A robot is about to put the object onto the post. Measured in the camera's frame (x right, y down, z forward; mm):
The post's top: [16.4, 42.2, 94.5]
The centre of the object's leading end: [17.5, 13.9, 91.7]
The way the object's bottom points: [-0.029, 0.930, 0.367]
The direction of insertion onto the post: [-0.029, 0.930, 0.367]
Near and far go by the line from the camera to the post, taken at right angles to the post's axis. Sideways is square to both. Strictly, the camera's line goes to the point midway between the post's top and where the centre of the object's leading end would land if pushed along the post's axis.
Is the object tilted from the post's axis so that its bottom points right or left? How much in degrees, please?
0.0°

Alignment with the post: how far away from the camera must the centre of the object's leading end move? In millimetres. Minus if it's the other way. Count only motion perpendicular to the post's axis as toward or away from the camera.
-7.6

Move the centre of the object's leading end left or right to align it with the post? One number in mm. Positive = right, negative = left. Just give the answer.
1.6
